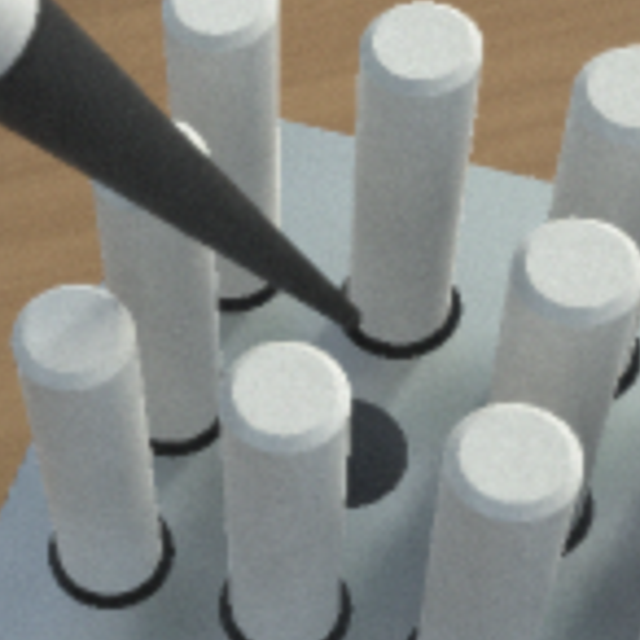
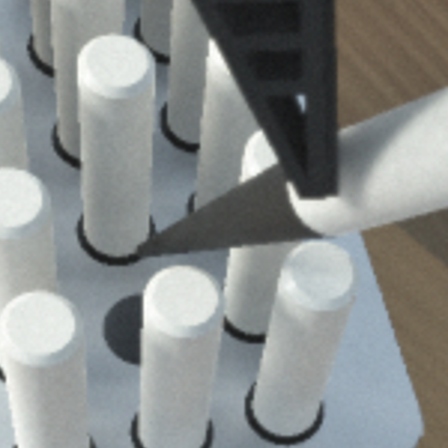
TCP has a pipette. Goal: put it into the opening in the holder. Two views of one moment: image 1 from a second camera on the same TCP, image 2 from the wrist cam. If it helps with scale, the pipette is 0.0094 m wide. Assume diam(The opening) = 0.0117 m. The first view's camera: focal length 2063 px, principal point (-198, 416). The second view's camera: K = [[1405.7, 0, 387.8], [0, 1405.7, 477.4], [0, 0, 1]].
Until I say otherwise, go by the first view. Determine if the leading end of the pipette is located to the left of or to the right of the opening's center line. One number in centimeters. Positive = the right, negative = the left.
0.02
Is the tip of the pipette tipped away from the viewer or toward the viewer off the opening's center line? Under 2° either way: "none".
Away
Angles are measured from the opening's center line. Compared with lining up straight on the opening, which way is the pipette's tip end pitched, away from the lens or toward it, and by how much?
Away from the lens, 8°
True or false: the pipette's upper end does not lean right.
true
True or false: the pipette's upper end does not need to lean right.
false
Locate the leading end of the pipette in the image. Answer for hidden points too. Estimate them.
(352, 319)
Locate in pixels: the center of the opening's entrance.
(343, 452)
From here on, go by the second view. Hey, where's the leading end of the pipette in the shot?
(142, 250)
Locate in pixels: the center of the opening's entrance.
(143, 329)
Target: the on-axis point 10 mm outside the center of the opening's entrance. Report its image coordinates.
(145, 297)
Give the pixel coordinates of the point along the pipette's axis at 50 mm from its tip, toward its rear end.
(319, 191)
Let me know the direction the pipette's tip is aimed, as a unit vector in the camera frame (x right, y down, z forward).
[-0.50, -0.02, 0.86]
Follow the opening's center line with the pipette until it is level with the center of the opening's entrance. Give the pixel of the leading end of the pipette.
(139, 330)
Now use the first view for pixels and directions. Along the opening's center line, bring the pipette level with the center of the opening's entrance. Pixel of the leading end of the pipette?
(345, 446)
